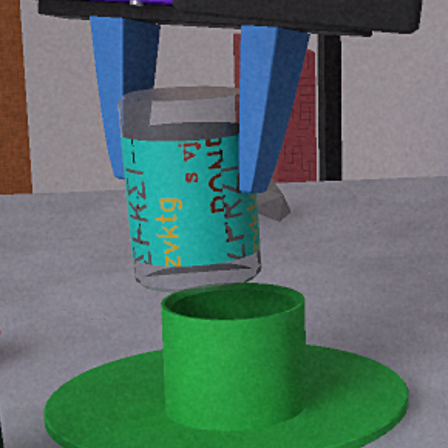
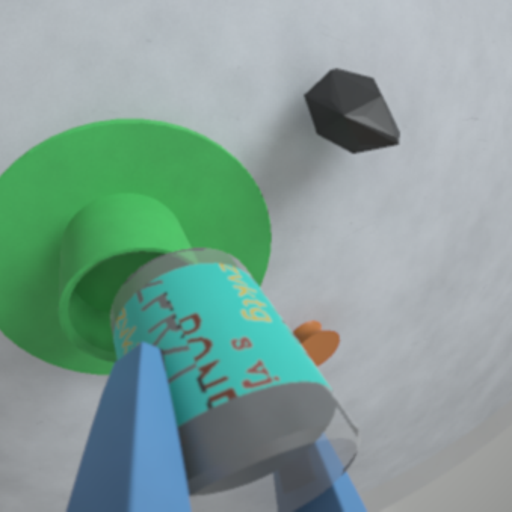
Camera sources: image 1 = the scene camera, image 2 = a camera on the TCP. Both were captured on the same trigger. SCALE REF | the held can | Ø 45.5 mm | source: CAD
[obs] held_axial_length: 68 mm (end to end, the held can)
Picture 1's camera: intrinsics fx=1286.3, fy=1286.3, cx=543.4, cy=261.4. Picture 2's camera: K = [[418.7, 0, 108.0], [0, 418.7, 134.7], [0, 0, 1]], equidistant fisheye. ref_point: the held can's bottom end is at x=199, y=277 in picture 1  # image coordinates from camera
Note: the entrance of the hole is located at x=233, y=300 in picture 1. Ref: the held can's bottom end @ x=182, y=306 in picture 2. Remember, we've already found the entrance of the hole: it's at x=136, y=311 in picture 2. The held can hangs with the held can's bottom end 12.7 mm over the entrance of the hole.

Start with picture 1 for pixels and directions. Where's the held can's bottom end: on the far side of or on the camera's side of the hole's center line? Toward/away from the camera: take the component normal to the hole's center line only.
camera's side
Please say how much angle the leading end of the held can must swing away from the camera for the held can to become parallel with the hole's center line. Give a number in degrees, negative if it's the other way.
-0.2
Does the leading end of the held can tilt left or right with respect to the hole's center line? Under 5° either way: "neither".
neither
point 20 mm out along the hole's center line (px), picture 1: x=232, y=249
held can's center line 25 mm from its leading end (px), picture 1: x=193, y=211
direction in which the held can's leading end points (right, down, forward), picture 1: [0.01, 0.97, 0.25]
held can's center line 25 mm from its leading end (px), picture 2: x=206, y=361
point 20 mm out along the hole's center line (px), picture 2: x=144, y=351
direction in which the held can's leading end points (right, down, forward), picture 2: [-0.12, -0.27, 0.95]
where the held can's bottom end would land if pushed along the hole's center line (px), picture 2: x=173, y=282
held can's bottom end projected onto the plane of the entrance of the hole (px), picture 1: x=200, y=310
